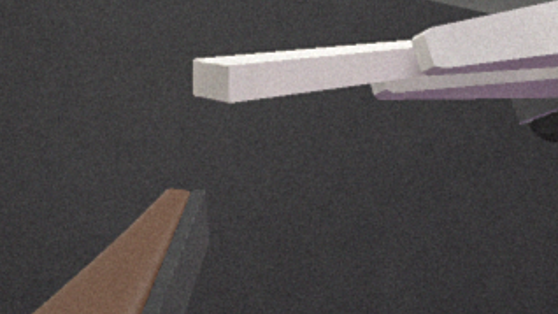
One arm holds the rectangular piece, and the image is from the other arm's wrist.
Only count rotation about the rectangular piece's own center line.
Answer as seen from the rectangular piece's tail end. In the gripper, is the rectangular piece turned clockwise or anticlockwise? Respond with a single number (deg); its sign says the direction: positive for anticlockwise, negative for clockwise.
+27

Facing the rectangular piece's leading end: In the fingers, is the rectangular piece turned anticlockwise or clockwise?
Clockwise

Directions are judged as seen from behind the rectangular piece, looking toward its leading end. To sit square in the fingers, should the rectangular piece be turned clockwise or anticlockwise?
Clockwise
